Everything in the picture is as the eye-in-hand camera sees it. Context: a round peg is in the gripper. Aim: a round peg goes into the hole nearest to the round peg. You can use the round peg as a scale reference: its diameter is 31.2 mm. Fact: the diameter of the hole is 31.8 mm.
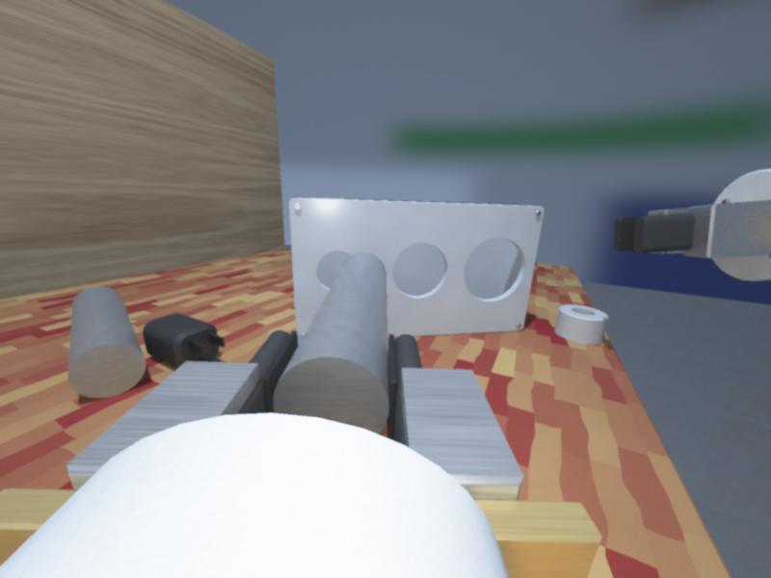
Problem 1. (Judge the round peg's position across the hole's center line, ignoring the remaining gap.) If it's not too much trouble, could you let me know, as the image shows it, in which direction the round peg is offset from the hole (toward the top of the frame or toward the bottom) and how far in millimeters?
Toward the top of the frame, 2.0 mm
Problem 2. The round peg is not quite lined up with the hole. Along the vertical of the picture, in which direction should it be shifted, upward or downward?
Downward
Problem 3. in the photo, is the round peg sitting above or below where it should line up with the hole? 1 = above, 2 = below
1
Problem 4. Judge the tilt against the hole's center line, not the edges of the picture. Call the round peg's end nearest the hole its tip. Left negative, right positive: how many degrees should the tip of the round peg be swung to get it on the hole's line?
-10°
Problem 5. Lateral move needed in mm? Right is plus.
-16.8 mm
